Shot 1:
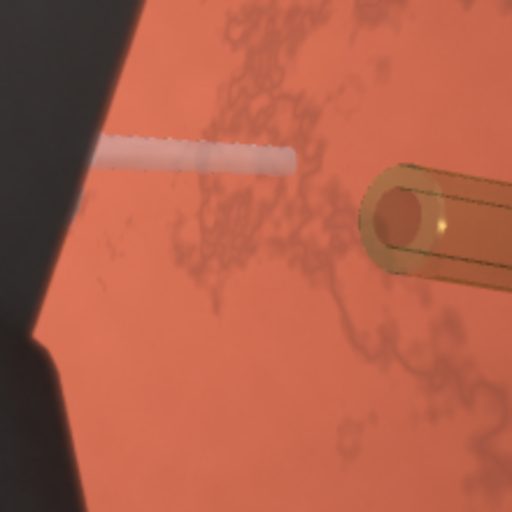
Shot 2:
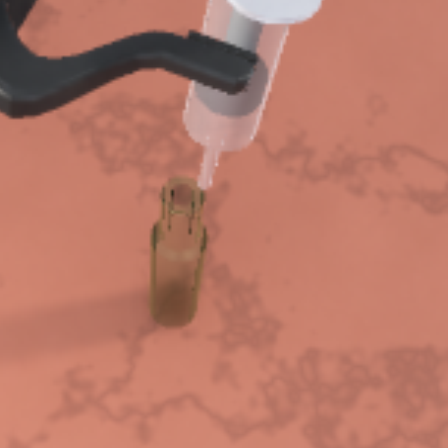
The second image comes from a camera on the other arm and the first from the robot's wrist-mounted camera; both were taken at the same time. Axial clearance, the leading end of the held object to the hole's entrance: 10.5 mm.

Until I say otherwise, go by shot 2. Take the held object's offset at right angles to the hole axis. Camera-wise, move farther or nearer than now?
Farther
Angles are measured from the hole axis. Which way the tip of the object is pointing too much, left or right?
It points too much to the left.
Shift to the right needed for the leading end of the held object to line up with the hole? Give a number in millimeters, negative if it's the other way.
-5.1
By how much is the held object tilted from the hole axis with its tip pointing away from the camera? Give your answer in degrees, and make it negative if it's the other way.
-10
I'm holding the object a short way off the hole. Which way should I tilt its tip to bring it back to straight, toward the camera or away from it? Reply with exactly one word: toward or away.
away
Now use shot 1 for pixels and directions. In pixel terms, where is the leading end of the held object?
(289, 161)
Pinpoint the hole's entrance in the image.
(396, 217)
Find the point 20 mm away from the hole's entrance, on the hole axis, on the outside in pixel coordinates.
(223, 187)
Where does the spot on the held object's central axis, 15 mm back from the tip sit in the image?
(149, 154)
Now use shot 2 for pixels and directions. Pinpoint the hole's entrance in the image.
(182, 194)
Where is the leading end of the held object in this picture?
(203, 184)
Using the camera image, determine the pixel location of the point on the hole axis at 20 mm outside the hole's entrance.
(186, 157)
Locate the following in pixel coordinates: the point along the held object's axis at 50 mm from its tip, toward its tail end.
(241, 42)
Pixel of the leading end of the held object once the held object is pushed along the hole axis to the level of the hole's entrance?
(201, 203)
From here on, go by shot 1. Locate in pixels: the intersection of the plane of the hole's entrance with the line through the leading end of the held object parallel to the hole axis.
(376, 177)
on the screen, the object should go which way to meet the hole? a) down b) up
a
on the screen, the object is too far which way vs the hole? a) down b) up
b
